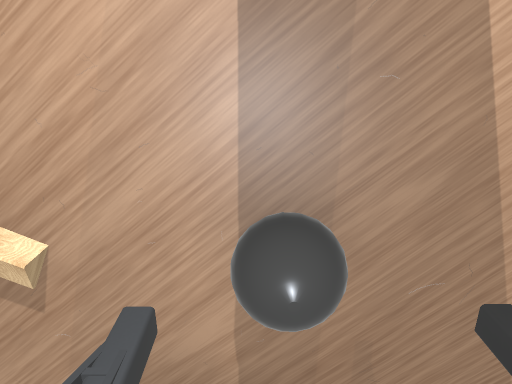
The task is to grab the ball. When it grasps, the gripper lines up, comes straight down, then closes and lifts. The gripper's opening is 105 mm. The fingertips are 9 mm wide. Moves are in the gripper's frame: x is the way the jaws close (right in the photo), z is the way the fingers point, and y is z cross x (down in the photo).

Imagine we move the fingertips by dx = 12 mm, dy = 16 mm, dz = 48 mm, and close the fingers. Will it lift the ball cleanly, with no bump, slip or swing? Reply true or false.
false

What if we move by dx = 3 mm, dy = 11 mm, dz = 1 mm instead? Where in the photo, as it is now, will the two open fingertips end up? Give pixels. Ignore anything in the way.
(170, 344) and (478, 341)

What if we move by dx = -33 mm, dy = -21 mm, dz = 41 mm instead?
(98, 213) and (349, 211)

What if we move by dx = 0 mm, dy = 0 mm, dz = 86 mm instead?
(196, 216) and (386, 214)

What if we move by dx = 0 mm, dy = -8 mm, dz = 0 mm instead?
(154, 299) and (481, 296)

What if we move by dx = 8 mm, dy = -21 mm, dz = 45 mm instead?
(197, 208) and (442, 206)

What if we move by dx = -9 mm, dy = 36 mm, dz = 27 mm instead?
(160, 347) and (403, 345)

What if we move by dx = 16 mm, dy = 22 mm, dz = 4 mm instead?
(208, 361) and (500, 359)
